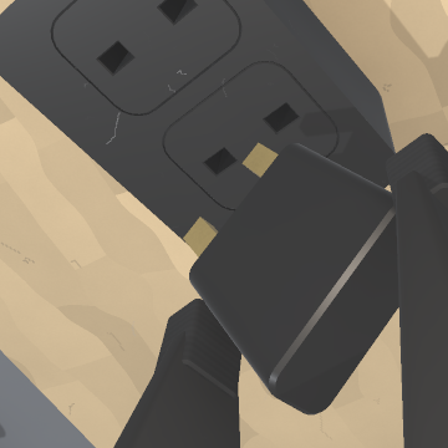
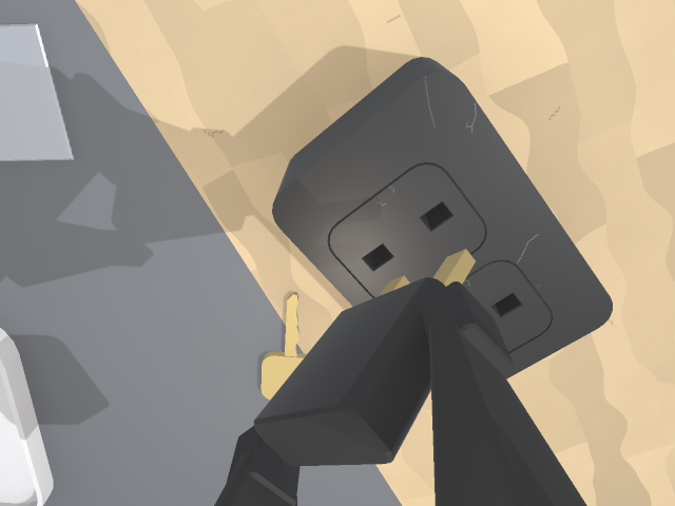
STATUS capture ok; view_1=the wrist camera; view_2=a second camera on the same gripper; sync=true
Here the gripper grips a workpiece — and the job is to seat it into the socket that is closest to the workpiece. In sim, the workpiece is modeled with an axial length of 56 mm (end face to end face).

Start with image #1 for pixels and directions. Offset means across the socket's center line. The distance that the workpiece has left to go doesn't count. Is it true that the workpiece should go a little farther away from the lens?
No
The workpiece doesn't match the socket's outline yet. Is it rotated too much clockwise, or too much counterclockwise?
It's rotated too much counterclockwise.
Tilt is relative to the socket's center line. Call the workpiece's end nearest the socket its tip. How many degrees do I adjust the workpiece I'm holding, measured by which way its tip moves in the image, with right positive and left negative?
26.5°
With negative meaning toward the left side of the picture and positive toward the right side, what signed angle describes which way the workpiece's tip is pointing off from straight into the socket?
-26.5°
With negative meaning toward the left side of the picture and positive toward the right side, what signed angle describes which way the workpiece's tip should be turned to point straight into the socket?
+26.5°
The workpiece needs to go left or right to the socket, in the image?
Right
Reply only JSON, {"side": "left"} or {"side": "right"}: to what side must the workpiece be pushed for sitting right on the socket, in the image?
{"side": "right"}
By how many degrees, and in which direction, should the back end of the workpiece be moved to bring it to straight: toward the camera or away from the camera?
19.4°, away from the camera
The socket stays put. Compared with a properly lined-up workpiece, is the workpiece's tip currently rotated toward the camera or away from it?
The tip is rotated 19.4° away from the camera.
